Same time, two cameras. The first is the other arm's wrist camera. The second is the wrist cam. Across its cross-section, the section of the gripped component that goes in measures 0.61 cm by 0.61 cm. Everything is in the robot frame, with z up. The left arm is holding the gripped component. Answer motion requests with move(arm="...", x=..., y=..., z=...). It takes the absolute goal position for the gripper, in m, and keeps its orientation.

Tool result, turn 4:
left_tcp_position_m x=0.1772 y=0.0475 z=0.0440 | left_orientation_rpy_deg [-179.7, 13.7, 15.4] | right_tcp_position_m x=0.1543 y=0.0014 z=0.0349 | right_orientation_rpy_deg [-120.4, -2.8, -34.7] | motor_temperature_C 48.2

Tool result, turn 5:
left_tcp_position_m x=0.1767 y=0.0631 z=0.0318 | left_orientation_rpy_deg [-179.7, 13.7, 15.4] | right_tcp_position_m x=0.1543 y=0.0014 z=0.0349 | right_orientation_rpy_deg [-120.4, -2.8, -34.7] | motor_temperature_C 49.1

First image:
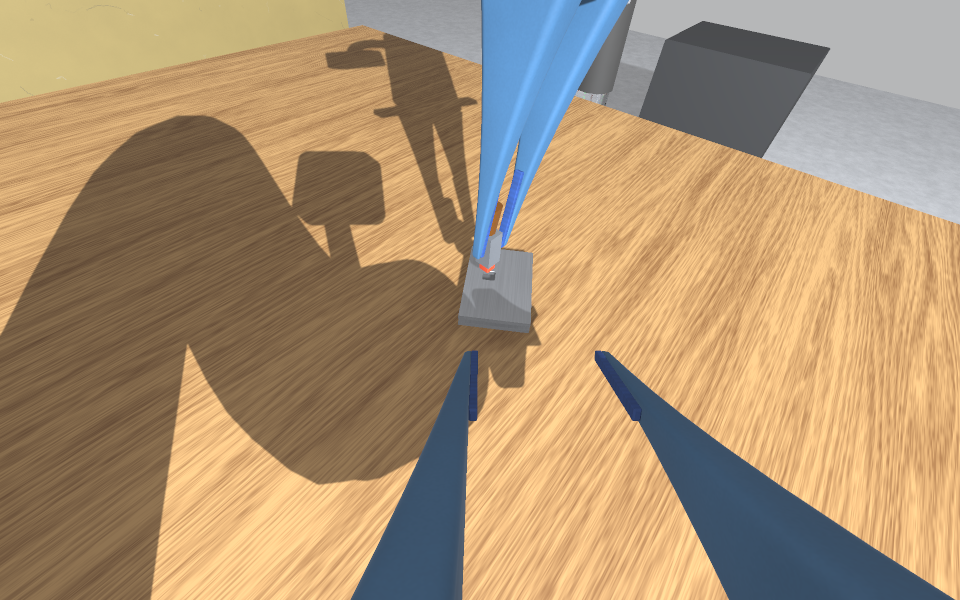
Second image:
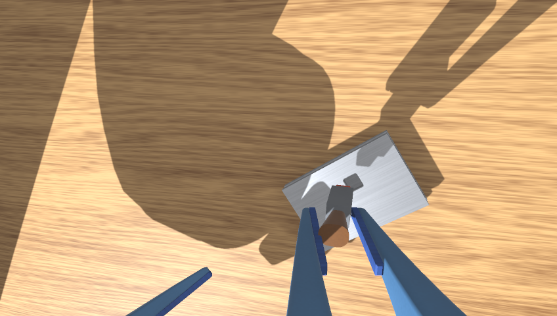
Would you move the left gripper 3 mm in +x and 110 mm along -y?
move(arm="left", x=0.1797, y=-0.0469, z=0.0318)
